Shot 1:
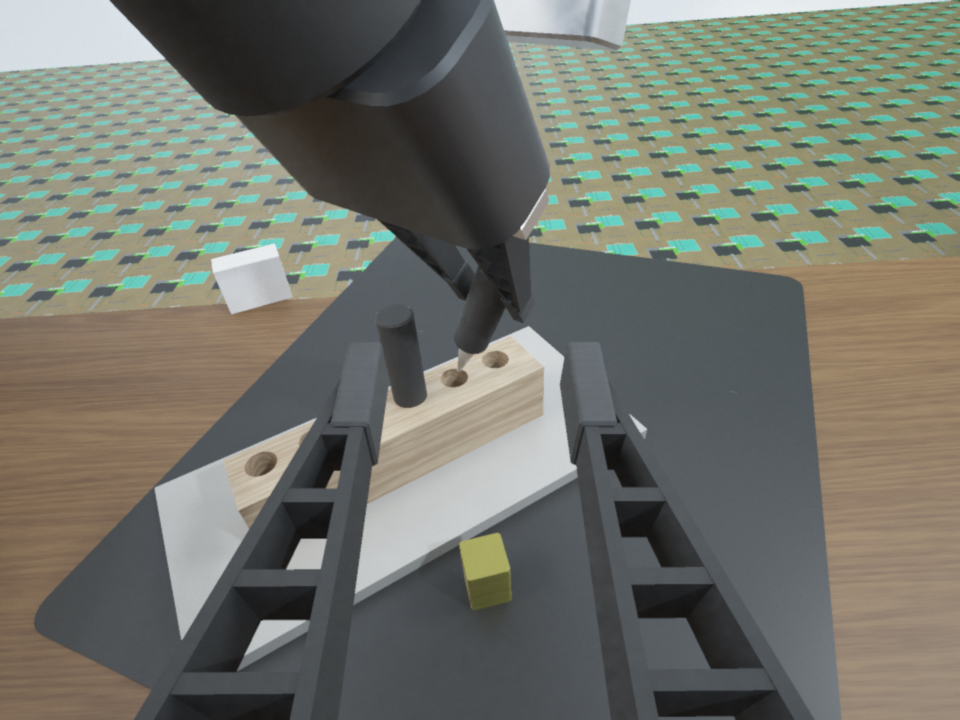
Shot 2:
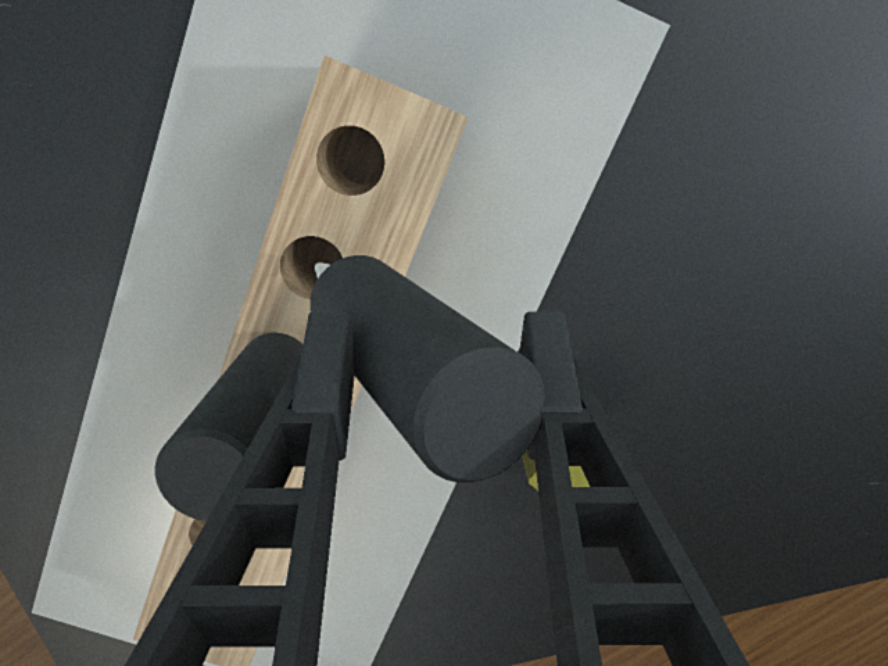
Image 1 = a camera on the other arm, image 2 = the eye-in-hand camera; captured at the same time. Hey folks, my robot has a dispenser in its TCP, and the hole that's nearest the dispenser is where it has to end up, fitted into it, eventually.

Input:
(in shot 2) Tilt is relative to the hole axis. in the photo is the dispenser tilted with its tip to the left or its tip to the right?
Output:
left
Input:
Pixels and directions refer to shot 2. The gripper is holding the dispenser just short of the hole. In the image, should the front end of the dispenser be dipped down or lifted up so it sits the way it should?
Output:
down
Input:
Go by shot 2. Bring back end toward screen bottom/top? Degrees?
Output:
Toward screen top, 2°
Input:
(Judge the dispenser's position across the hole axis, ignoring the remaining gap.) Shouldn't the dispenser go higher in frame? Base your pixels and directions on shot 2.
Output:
No
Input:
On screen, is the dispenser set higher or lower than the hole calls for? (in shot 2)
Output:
higher
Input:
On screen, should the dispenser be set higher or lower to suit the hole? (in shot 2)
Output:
lower
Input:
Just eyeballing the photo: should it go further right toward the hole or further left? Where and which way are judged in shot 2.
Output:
It should go further left.
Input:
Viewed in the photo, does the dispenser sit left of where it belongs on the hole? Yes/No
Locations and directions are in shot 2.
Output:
No
